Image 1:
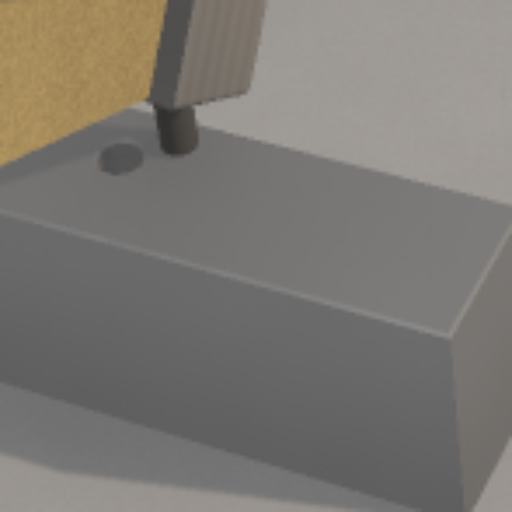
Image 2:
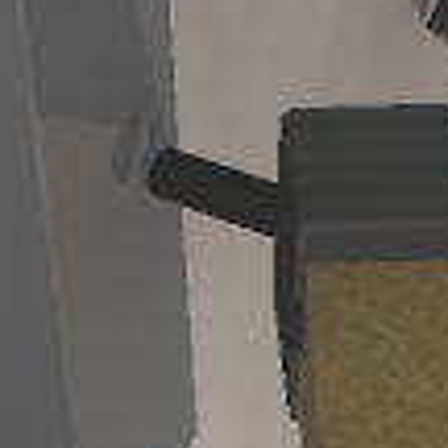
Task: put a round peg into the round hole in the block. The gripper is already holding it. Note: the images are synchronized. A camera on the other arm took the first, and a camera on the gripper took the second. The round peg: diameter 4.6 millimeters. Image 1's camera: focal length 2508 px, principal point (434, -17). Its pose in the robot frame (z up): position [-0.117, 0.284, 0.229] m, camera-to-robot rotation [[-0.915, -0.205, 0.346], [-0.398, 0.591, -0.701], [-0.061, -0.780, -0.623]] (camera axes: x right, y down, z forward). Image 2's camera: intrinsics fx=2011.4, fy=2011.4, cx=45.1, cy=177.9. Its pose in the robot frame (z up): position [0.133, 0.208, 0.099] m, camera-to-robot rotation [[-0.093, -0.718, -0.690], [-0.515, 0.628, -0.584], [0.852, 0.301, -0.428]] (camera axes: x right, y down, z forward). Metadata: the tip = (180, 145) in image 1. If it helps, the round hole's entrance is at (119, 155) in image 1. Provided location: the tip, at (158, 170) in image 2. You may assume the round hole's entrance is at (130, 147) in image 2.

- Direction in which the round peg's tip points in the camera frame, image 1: [0.06, 0.78, 0.63]
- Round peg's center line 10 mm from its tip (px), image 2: (259, 205)
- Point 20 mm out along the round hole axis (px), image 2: (345, 220)
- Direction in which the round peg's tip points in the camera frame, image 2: [-0.85, -0.30, 0.43]
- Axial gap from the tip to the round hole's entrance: 0.2 mm
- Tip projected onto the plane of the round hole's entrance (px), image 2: (156, 169)
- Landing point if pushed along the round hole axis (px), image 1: (180, 146)
